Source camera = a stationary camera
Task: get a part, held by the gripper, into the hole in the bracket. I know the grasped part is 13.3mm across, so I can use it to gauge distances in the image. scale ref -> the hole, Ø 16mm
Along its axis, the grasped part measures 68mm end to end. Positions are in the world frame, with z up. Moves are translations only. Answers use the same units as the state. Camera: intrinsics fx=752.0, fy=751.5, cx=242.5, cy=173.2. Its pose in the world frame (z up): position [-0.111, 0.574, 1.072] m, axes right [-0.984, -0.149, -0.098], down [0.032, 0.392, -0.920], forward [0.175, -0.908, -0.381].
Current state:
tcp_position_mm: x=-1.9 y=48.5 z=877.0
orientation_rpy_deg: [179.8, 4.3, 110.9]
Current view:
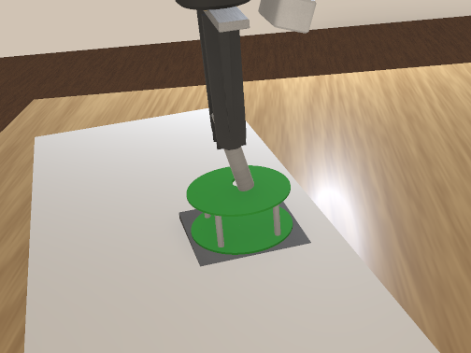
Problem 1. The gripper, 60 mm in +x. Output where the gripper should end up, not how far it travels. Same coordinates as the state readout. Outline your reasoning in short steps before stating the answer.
Now at x=-1.9 y=48.5 z=877.0
Move by x=60.0 y=0.0 z=0.0
x: -1.9 + 60.0 = 58.1
y: 48.5 + 0.0 = 48.5
z: 877.0 + 0.0 = 877.0
Answer: x=58.1 y=48.5 z=877.0
